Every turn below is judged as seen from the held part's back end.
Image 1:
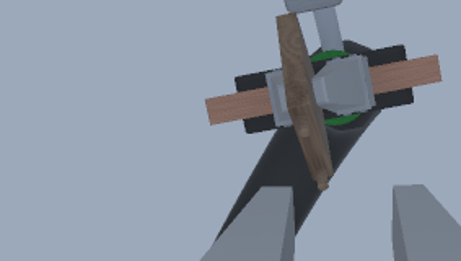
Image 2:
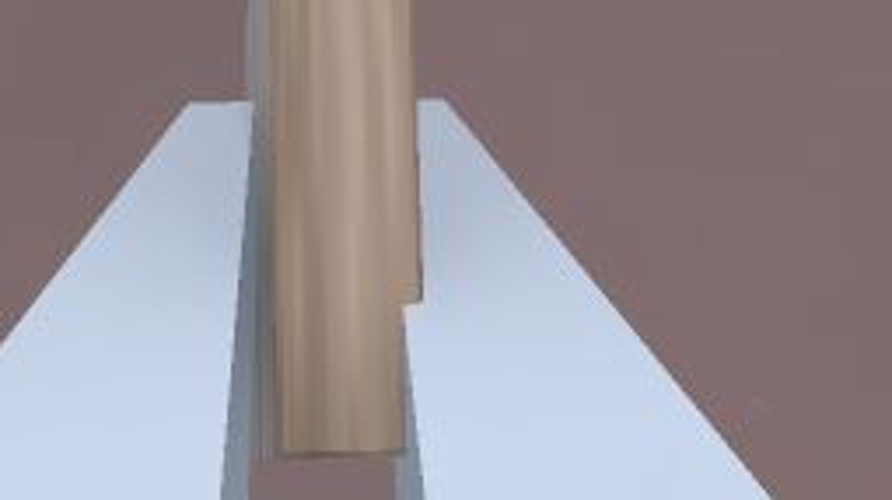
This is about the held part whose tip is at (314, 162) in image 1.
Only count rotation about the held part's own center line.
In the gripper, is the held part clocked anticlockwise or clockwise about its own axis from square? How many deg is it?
anticlockwise, 0.1 degrees
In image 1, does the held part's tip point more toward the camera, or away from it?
toward
